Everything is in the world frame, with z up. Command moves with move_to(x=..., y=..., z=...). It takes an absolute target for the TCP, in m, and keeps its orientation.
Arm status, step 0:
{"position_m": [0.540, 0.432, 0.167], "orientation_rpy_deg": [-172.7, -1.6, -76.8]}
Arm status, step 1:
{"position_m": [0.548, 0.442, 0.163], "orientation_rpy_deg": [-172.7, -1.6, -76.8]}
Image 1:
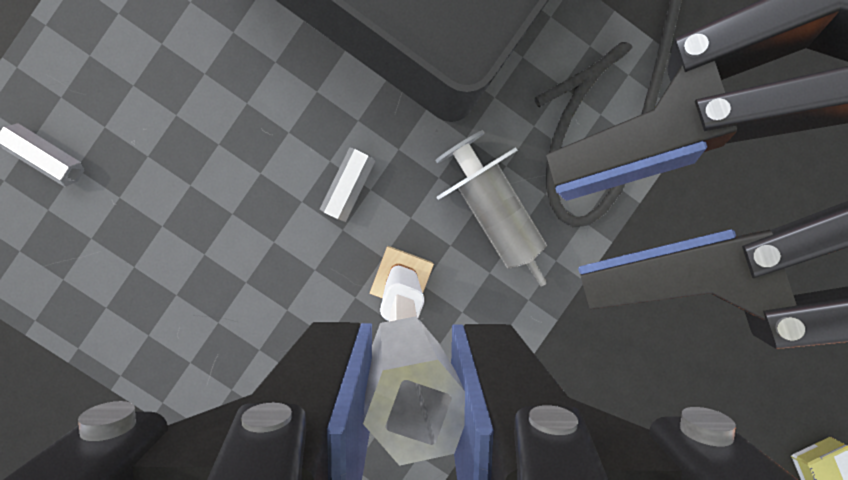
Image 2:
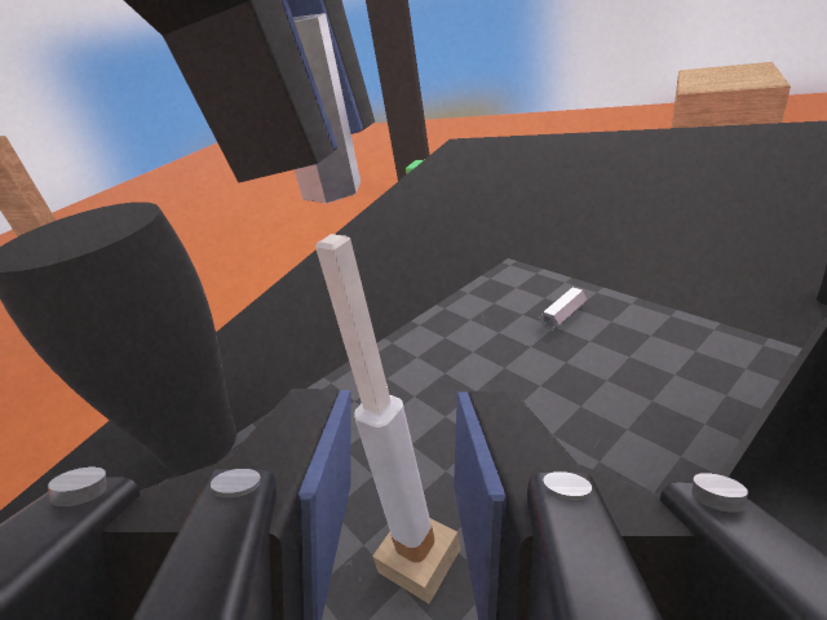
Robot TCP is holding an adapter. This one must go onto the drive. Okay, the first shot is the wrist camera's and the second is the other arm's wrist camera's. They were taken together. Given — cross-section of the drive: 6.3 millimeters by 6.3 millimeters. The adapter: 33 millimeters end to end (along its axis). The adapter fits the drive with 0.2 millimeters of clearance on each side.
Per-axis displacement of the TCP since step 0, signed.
[0.008, 0.010, -0.004]
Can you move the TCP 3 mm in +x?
move_to(x=0.551, y=0.442, z=0.163)
